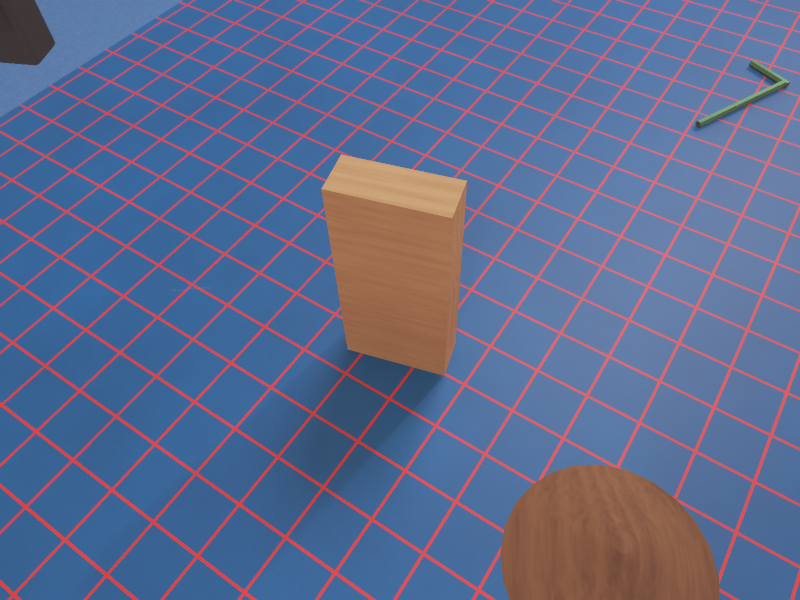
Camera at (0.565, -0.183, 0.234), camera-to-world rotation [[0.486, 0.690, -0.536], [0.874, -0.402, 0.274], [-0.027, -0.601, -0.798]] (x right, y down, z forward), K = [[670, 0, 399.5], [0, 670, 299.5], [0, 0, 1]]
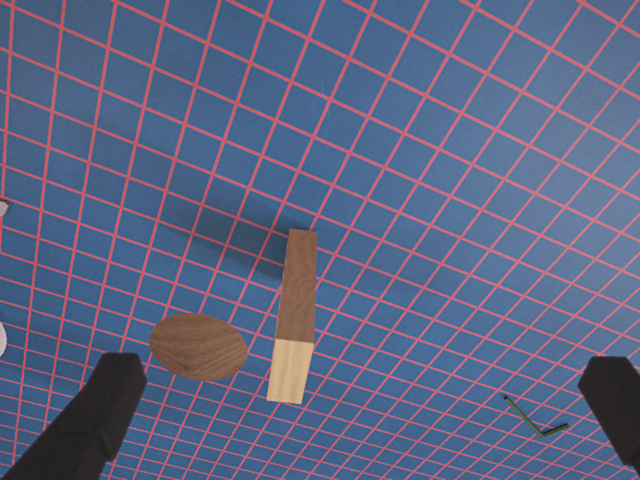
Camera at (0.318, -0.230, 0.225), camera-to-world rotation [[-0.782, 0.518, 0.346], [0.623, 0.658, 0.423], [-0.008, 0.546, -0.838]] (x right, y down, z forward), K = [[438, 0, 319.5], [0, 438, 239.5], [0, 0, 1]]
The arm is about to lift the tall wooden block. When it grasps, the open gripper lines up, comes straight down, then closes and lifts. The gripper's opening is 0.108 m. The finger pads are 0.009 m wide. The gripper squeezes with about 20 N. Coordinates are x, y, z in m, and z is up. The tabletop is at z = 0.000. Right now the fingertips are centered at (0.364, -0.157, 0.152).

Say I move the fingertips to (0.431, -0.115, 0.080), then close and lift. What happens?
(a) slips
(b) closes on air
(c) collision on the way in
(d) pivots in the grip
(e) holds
e

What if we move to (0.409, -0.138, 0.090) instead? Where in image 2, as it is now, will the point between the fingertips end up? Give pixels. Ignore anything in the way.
(288, 321)

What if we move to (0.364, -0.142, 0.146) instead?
(390, 383)
